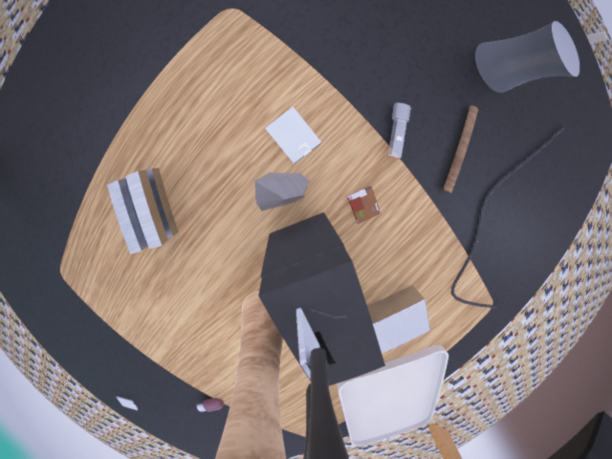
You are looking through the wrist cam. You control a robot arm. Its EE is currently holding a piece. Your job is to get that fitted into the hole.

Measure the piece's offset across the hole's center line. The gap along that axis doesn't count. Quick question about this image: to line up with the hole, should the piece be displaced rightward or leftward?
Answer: It should be displaced rightward.

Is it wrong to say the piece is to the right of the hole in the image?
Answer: Yes

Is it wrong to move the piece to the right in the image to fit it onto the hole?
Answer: No

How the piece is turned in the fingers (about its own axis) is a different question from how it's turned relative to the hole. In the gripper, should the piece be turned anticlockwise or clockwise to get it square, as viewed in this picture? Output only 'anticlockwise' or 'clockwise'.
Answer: clockwise

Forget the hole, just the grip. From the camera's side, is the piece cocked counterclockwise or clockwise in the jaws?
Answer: counterclockwise

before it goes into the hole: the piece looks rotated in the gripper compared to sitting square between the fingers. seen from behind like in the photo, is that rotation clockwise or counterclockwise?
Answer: counterclockwise

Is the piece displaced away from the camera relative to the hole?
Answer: No
